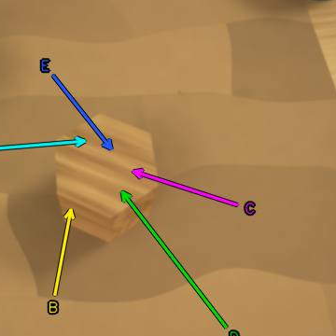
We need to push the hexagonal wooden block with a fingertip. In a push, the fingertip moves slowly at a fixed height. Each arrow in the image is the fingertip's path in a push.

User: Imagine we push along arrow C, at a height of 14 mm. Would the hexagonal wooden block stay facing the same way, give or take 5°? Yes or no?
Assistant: No
